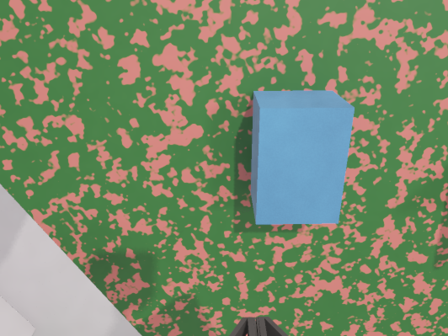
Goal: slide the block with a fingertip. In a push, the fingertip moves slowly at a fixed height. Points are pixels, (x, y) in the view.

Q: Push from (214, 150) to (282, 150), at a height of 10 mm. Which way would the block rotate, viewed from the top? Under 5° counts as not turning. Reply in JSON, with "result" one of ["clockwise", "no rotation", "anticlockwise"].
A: {"result": "no rotation"}
